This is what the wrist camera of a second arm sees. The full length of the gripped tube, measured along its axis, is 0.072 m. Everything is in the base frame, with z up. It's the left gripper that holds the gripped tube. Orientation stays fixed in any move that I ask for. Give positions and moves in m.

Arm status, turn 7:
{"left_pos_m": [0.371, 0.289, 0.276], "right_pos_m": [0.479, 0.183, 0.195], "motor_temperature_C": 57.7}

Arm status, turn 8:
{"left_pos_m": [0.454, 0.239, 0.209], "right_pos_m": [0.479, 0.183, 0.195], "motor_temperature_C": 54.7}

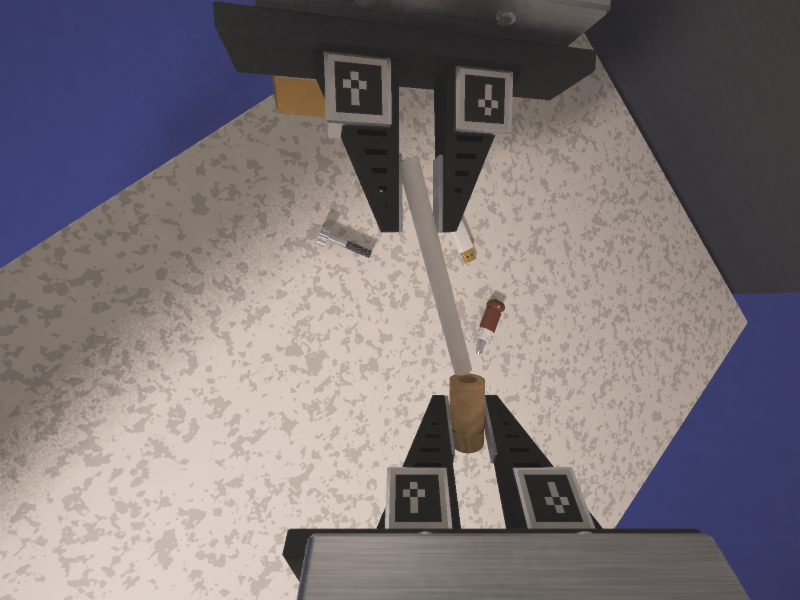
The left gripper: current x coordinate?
0.454 m

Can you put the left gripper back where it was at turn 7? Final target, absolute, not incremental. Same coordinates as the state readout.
[0.371, 0.289, 0.276]

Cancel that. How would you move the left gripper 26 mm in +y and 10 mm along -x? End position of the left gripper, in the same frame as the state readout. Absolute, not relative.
[0.444, 0.265, 0.209]
